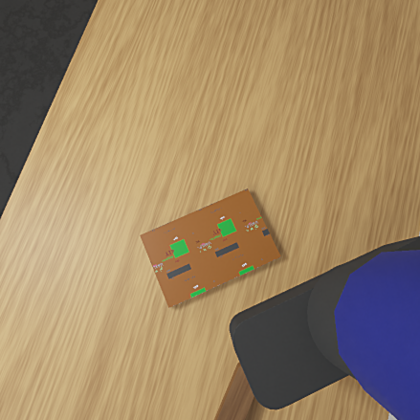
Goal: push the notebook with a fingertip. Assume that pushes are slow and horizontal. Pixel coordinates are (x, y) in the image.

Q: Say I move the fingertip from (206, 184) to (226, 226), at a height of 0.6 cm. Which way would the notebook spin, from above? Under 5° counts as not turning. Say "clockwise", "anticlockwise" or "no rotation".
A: clockwise
